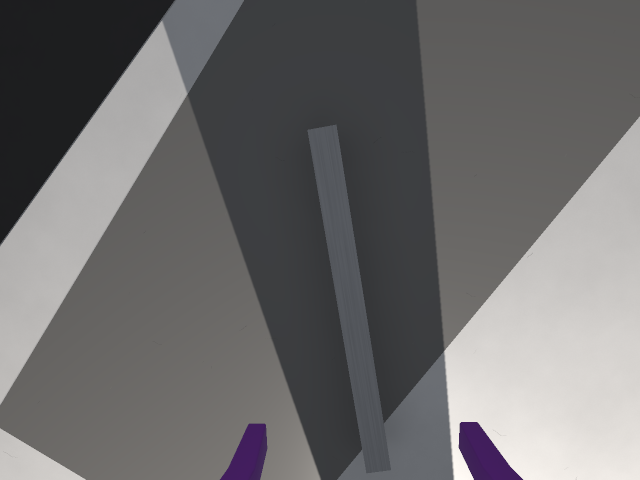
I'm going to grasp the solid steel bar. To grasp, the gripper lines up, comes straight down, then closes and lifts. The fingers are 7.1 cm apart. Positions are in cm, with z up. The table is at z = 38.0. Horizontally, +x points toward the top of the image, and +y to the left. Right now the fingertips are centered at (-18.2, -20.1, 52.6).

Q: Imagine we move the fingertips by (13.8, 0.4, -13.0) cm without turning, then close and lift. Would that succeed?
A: No.
